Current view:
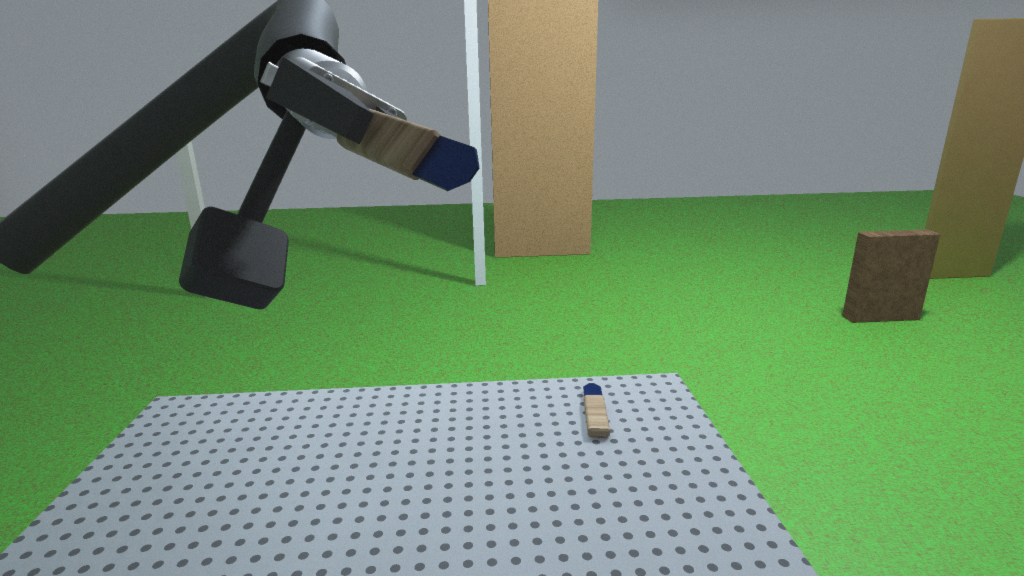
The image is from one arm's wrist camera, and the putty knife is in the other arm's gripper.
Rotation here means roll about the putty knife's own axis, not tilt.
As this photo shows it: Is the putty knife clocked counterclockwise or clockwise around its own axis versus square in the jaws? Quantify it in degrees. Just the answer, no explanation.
Clockwise, 15°

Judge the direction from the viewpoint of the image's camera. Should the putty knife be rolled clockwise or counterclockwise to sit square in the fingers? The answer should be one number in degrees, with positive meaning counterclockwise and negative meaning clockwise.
+15

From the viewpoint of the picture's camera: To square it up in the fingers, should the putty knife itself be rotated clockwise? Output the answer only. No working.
No
